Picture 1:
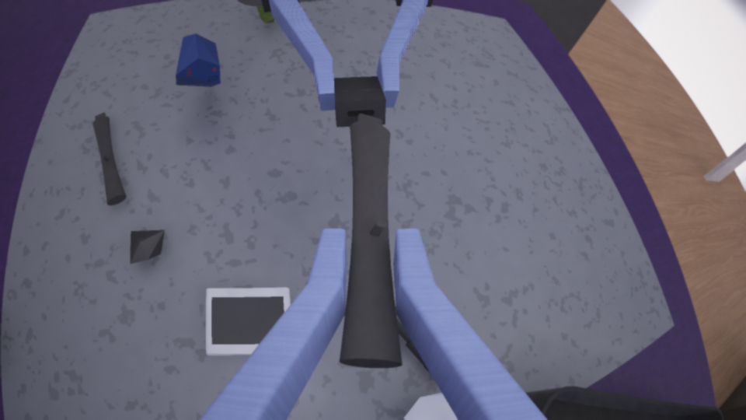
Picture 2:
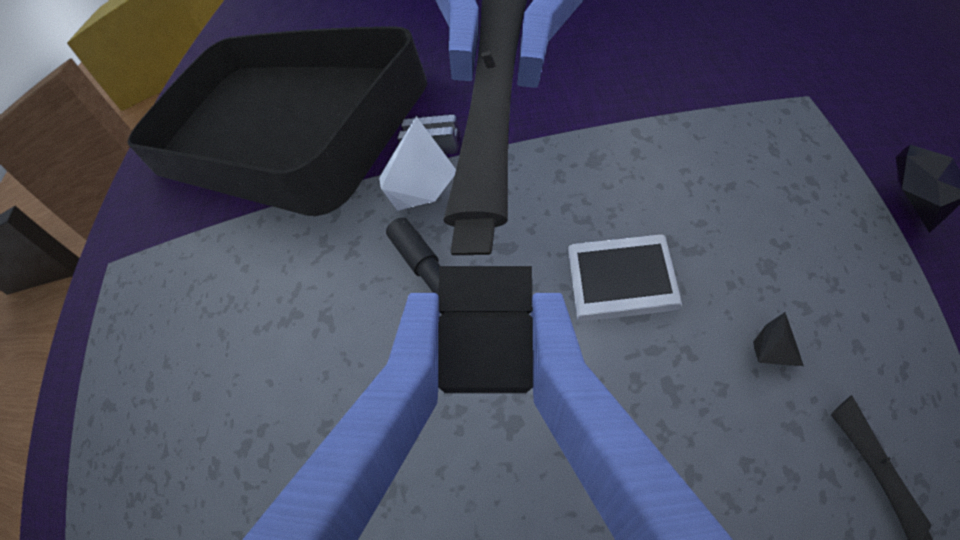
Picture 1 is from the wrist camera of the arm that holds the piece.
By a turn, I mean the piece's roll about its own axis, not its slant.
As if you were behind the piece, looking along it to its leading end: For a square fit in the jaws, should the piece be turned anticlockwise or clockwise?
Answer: Anticlockwise
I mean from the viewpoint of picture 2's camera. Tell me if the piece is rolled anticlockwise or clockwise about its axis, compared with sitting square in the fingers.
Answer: Anticlockwise
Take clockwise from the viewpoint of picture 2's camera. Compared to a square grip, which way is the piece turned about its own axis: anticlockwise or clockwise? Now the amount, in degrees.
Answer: Anticlockwise, 19°
